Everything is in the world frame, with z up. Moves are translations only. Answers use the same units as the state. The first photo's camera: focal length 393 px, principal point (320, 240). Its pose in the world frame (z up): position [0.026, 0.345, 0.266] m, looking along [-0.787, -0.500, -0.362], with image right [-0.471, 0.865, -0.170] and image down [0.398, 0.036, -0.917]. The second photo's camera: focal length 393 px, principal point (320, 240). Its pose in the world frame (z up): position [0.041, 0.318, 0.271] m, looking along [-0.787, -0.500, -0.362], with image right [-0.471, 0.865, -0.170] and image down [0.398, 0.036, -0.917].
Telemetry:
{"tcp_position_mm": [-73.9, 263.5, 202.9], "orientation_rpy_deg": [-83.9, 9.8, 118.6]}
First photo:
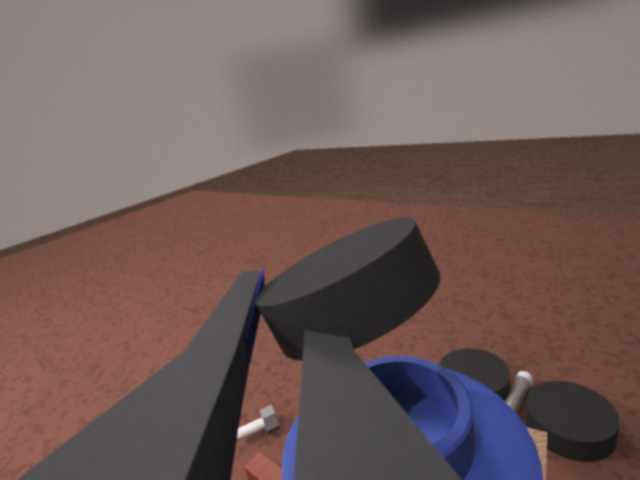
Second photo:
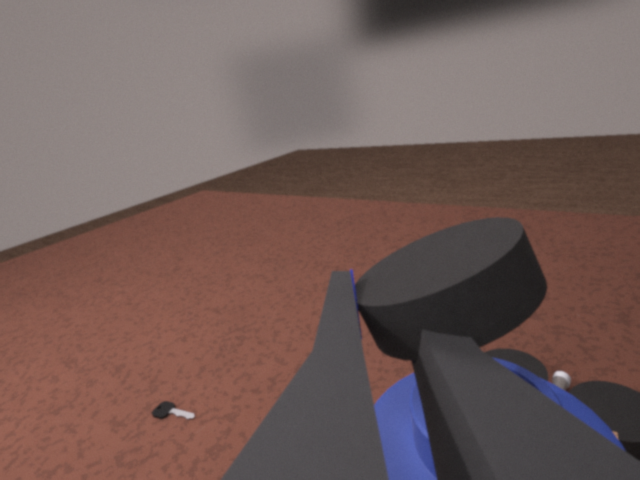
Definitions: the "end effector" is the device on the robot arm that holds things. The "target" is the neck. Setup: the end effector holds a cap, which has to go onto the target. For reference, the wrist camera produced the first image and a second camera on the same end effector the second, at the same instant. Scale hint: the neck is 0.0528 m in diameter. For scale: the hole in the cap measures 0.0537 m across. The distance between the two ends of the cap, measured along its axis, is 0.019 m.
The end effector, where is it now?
[-73.9, 263.5, 202.9]

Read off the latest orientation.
[-83.9, 9.8, 118.6]

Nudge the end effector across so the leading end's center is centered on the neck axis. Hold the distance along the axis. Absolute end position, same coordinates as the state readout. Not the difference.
[-78.1, 271.0, 202.9]
